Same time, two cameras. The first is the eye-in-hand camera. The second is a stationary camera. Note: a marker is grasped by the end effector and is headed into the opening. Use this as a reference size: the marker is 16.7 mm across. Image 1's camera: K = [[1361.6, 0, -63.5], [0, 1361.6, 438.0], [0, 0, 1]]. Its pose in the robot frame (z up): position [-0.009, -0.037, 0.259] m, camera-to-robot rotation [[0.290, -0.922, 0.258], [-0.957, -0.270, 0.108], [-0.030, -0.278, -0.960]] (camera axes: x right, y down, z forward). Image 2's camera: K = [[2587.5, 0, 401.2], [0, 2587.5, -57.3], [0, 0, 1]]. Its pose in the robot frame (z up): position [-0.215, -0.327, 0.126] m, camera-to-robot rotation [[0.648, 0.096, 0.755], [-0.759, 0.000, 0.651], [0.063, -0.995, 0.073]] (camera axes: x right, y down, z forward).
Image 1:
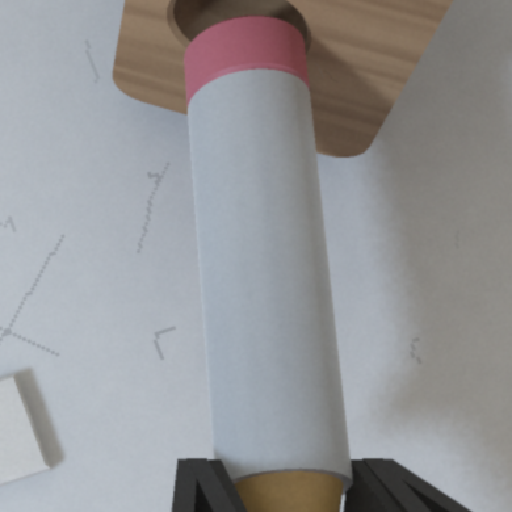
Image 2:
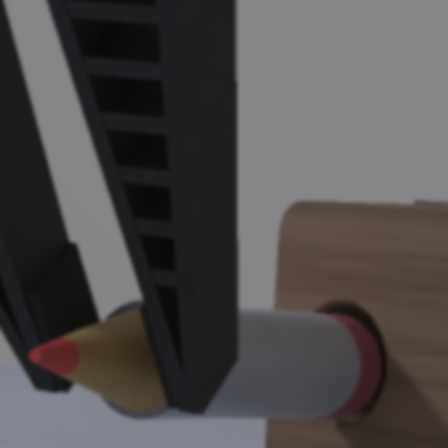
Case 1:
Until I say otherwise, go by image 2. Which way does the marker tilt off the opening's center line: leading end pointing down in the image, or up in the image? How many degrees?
2° down
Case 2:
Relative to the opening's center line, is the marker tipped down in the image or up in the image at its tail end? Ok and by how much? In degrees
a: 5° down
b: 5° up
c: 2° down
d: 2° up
d
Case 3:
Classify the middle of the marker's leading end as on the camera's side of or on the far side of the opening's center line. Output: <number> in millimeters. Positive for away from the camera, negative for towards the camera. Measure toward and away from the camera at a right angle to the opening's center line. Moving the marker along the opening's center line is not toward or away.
-1.5
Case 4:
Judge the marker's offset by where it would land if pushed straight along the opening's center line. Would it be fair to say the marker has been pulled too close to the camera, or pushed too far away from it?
pulled
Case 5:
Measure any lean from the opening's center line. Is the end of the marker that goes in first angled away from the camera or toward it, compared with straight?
away
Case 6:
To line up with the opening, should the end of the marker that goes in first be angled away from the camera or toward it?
toward
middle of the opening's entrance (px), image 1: (237, 28)
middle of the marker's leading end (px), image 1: (243, 47)
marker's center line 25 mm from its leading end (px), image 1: (257, 202)
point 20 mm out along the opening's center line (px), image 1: (198, 148)
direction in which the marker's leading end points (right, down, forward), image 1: [0.00, -0.94, 0.35]
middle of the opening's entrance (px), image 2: (341, 363)
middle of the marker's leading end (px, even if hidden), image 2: (336, 366)
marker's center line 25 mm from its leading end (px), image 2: (269, 363)
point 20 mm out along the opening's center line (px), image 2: (253, 365)
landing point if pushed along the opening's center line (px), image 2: (347, 365)
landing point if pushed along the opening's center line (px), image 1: (248, 32)
